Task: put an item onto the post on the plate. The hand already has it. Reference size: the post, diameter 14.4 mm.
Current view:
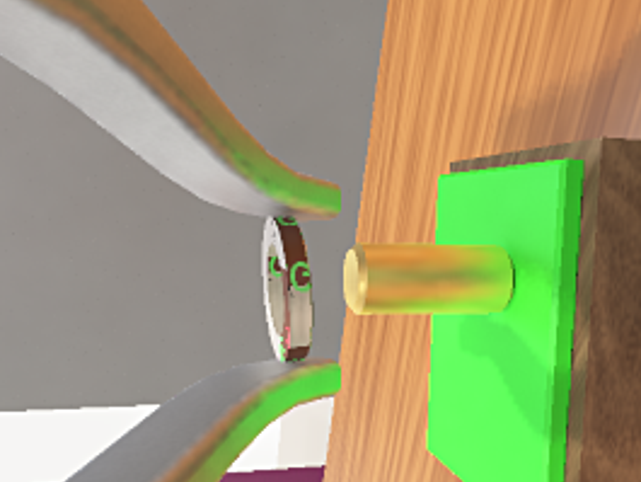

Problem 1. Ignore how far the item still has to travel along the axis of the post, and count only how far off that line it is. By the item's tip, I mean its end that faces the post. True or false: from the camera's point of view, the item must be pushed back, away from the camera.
True
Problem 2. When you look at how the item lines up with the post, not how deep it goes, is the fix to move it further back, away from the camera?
Yes
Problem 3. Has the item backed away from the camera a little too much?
No
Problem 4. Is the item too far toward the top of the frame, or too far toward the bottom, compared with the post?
Too far toward the bottom
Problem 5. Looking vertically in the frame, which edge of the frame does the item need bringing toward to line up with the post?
The top edge
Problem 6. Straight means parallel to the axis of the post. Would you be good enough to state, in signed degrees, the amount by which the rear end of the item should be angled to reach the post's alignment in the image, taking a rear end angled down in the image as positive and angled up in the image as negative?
-4.8°
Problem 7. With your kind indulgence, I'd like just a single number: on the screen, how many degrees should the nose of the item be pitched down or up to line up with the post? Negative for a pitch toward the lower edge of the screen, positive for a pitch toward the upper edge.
-4.8°
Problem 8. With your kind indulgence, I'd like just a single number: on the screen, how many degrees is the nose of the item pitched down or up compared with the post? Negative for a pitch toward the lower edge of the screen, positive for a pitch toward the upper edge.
+4.8°
